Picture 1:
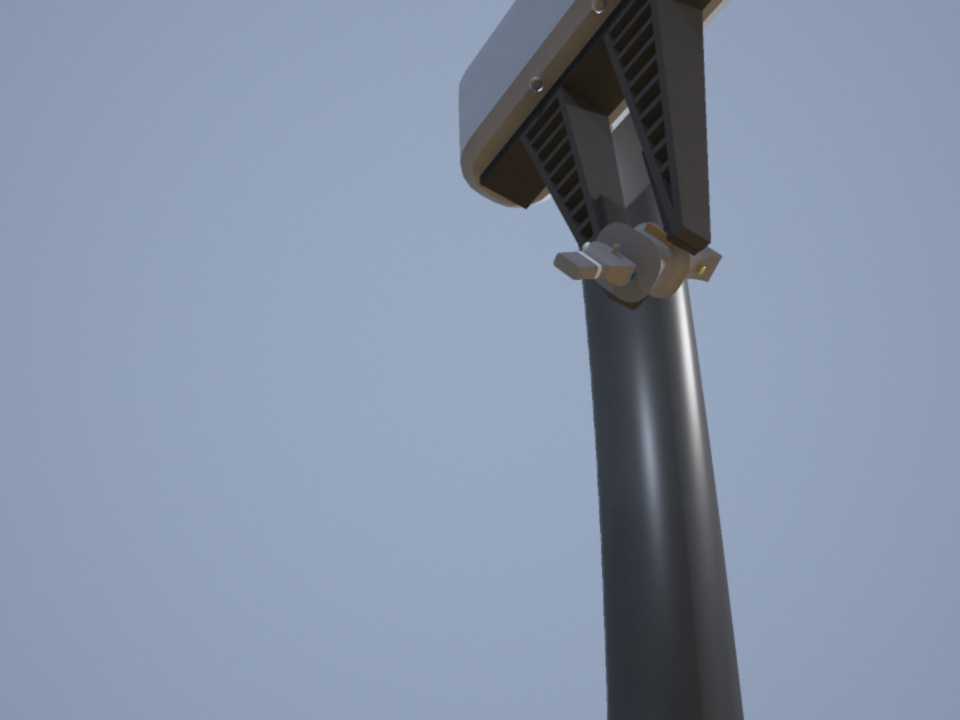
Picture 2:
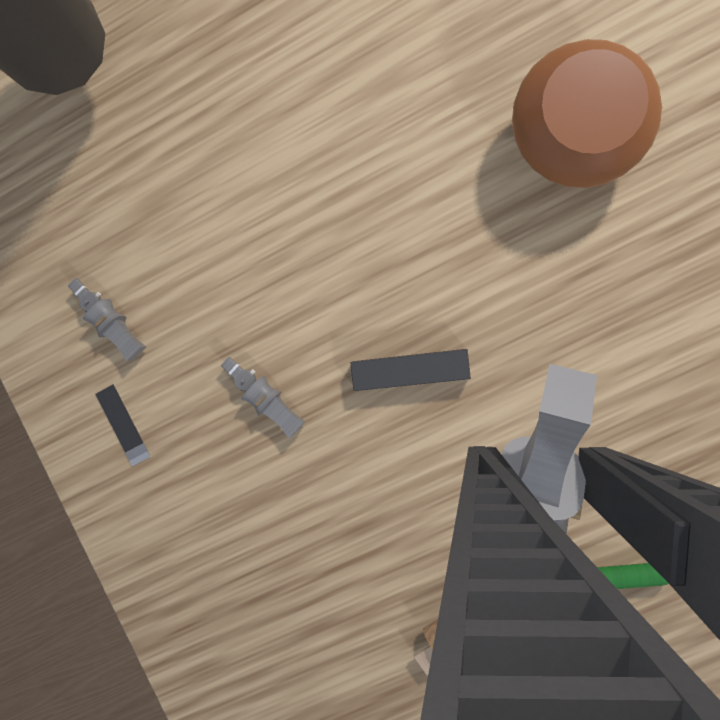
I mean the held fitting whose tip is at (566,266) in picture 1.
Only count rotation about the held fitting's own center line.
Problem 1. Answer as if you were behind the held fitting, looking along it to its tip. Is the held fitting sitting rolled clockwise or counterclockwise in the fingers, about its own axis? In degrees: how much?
21° clockwise
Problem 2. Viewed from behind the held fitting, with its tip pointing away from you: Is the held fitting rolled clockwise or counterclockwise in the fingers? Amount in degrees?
21° clockwise
